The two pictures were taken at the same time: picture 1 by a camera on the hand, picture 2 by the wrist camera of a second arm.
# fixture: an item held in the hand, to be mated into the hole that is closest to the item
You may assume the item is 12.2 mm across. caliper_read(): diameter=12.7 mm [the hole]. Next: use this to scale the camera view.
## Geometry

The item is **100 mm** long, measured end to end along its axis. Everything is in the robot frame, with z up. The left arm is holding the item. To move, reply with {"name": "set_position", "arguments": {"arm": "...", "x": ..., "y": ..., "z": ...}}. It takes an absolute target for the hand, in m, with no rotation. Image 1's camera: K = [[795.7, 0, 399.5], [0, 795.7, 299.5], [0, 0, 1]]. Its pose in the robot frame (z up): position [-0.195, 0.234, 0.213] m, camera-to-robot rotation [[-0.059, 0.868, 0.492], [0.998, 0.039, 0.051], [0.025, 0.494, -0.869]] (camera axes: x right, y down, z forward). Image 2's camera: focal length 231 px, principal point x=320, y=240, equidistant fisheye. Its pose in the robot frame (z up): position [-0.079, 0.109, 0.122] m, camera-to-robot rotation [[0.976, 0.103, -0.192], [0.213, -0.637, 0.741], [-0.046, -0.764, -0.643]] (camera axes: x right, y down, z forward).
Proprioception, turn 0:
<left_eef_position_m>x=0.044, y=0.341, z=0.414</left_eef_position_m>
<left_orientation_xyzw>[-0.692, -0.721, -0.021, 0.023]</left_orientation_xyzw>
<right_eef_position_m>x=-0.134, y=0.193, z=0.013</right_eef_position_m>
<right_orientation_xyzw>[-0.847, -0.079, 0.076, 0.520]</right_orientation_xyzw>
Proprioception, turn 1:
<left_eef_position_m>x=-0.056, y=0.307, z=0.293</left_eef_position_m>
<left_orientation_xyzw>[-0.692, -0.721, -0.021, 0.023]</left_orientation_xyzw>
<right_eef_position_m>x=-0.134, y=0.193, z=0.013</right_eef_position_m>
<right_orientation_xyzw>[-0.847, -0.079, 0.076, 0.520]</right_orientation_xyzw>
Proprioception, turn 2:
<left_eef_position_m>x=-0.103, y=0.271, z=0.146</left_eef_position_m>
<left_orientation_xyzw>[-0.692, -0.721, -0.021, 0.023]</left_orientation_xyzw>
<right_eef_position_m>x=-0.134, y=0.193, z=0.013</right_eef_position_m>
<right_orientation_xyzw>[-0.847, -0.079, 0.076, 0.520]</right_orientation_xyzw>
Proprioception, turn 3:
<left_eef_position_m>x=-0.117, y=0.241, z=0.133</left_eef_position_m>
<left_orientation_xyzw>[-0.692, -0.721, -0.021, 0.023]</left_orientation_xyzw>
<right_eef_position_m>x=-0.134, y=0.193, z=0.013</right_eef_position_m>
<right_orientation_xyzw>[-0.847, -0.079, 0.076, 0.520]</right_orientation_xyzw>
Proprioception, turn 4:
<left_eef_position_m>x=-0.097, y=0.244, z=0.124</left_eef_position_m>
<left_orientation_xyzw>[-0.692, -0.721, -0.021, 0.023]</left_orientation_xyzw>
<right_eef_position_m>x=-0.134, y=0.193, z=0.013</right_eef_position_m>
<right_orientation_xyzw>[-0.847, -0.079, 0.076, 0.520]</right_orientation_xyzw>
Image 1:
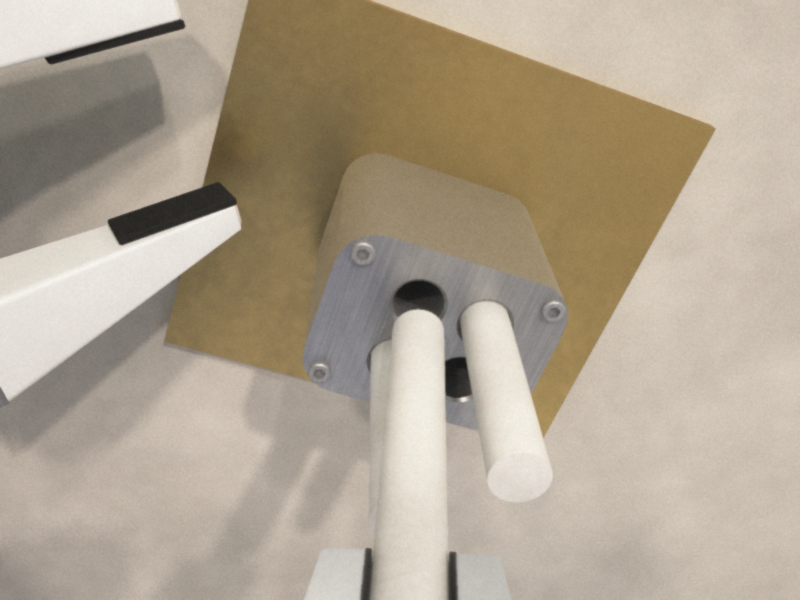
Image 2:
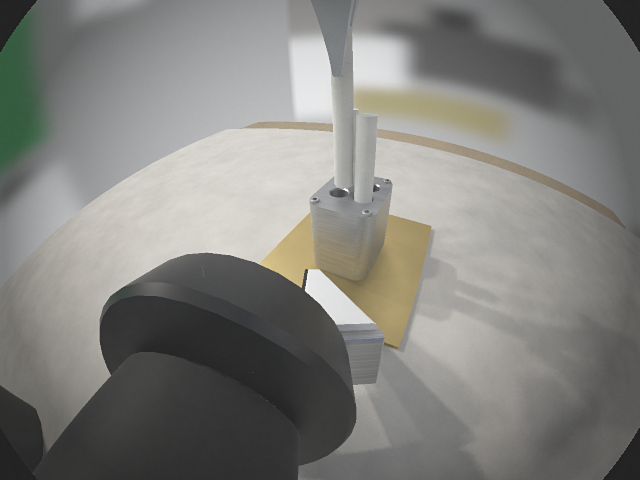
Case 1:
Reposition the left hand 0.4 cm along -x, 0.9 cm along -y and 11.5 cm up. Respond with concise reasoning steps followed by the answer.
Now at x=-0.097, y=0.244, z=0.124
Move by x=-0.004, y=-0.009, z=0.115
x: -0.097 - 0.004 = -0.101
y: 0.244 - 0.009 = 0.235
z: 0.124 + 0.115 = 0.239
So: {"name": "set_position", "arguments": {"arm": "left", "x": -0.101, "y": 0.235, "z": 0.239}}

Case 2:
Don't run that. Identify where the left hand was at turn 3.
x=-0.117, y=0.241, z=0.133

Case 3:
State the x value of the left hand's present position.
-0.097 m
